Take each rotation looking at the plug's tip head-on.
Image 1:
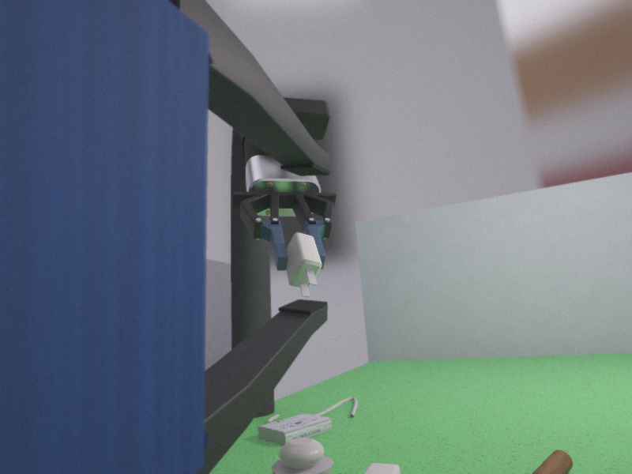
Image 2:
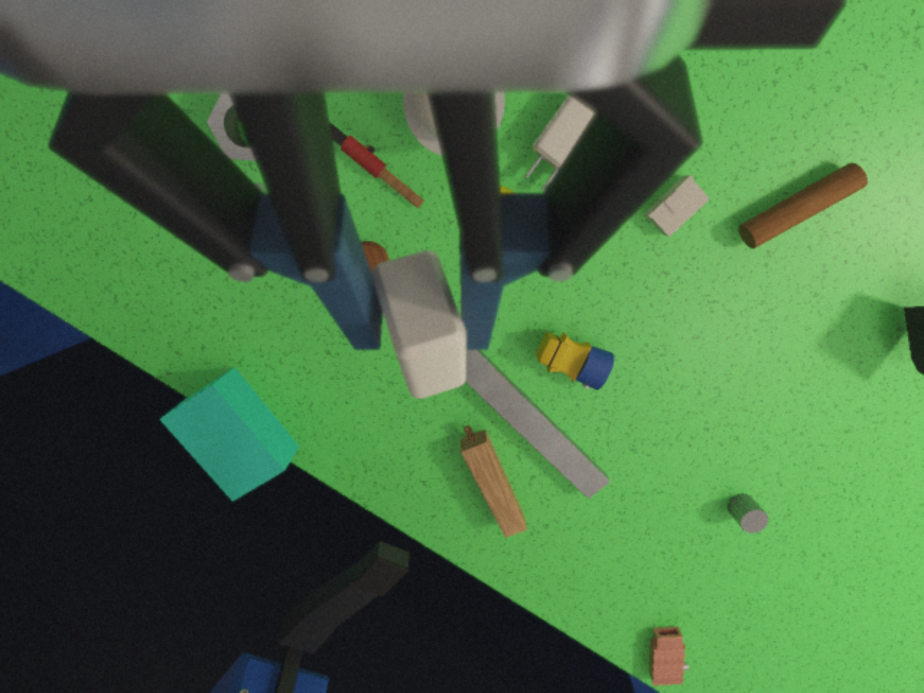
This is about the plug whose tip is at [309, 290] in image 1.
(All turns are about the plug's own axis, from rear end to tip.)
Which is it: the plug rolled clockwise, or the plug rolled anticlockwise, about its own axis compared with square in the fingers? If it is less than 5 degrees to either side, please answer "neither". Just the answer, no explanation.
Clockwise
